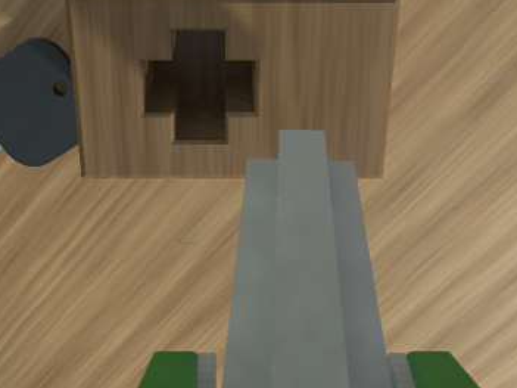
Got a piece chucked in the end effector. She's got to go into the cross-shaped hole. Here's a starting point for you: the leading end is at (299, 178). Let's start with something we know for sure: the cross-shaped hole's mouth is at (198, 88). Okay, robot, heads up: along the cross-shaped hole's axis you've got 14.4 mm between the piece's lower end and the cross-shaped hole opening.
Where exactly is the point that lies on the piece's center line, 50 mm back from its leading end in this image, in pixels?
(303, 331)

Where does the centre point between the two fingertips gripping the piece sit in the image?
(300, 374)

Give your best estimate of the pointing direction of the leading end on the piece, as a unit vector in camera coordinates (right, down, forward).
[0.06, -0.50, 0.86]

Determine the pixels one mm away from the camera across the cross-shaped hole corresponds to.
5.0

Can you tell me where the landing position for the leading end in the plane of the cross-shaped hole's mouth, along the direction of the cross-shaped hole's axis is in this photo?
(294, 149)

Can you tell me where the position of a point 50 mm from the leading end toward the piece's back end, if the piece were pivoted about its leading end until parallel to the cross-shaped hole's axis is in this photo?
(326, 329)

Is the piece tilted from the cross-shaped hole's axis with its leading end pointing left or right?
Right

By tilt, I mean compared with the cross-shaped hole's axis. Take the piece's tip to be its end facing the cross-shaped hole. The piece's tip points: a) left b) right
b

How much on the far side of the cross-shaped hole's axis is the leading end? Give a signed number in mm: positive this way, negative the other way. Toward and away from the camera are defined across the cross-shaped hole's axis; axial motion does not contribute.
14.0

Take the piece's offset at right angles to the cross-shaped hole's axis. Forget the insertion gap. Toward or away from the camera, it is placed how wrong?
Too far away from the camera

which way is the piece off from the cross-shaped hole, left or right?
right

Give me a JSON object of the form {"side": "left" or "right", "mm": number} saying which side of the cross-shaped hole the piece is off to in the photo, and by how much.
{"side": "right", "mm": 18.1}

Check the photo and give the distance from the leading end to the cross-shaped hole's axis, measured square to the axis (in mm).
22.9 mm
